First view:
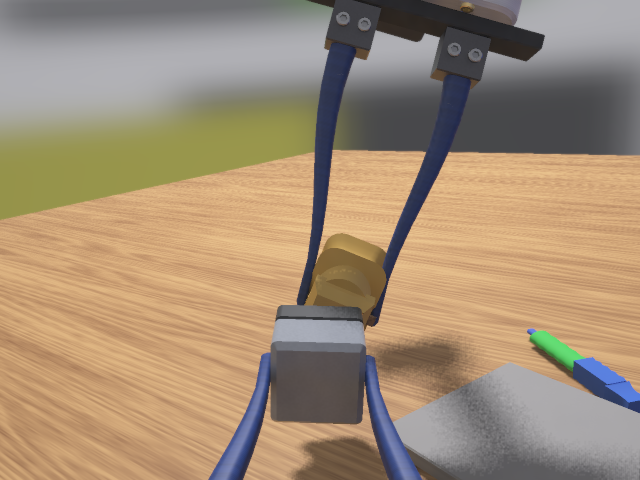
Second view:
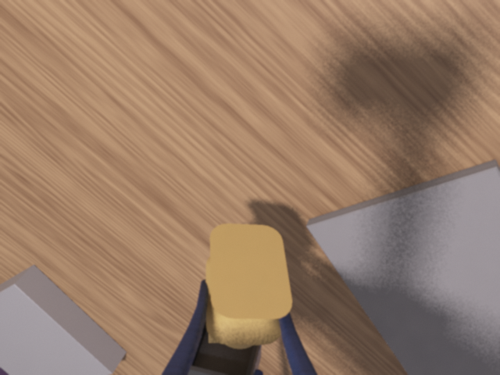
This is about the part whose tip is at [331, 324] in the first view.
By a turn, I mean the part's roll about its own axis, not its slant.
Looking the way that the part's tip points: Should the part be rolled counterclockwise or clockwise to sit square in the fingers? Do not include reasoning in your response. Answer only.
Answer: Clockwise
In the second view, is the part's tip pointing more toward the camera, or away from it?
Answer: Away
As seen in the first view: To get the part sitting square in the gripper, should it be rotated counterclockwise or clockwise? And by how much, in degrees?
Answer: Counterclockwise, 5°
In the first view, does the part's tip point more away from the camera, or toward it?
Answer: Toward
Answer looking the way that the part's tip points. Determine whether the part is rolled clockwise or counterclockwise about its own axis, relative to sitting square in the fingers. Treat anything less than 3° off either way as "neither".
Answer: Counterclockwise
